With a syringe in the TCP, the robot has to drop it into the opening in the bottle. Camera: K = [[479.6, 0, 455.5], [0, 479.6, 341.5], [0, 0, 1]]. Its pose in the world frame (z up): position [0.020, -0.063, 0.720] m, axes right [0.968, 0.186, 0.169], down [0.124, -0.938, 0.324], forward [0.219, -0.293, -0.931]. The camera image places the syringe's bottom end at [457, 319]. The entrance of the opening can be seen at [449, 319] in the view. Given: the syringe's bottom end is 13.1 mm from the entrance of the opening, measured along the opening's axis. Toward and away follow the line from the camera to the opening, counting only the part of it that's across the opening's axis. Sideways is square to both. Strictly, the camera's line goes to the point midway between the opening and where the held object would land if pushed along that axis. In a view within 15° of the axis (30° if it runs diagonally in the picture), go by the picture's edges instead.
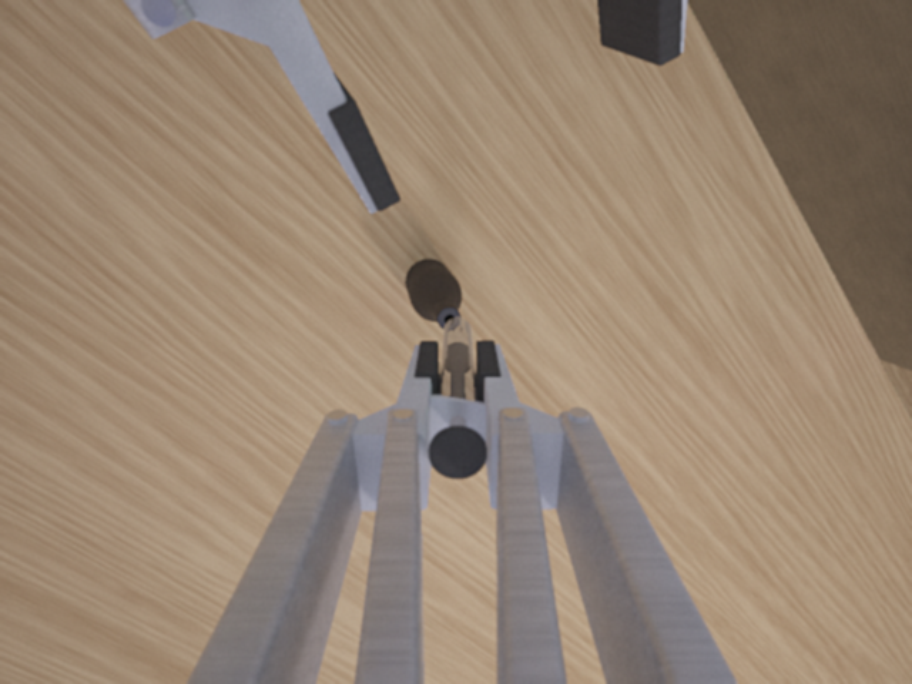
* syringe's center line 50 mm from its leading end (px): [457, 361]
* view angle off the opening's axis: 19 degrees
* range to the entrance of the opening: 23.1 cm
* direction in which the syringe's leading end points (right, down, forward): [0.00, -0.34, 0.94]
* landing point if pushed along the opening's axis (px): [453, 311]
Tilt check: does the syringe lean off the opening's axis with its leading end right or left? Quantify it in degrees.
right, 9 degrees
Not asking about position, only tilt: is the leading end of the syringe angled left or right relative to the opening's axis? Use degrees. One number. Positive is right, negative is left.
9
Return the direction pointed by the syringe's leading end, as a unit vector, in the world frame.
[0.17, 0.04, -0.98]
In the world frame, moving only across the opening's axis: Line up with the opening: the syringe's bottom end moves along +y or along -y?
-y
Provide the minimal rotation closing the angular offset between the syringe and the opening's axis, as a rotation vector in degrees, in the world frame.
[-3, 10, 0]
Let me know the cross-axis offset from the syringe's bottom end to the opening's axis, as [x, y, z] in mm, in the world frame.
[-1.0, -4.0, 0.0]
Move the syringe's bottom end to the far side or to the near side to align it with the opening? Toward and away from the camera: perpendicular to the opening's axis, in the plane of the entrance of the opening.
far side
